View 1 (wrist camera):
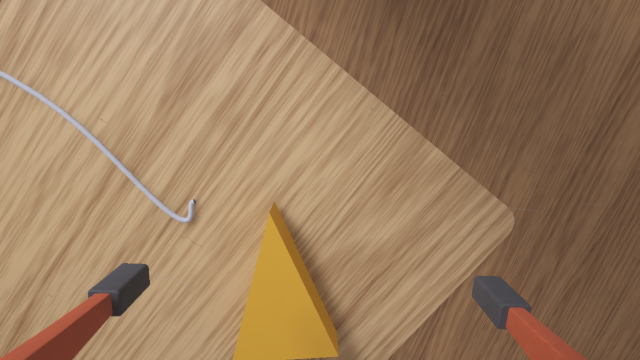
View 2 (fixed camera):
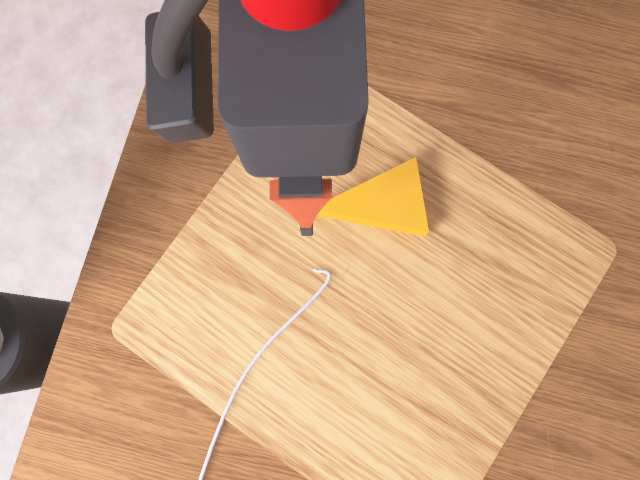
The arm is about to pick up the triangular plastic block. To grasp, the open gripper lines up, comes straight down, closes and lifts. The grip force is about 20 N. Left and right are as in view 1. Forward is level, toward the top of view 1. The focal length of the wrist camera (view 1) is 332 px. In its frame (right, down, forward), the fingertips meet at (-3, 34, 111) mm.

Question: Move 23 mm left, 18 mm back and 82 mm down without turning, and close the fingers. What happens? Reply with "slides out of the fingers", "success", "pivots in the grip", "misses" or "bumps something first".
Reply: success

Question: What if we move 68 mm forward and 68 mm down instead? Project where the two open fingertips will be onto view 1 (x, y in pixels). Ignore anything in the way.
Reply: (203, 77) and (423, 86)

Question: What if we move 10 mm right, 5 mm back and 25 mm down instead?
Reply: (204, 255) and (467, 264)
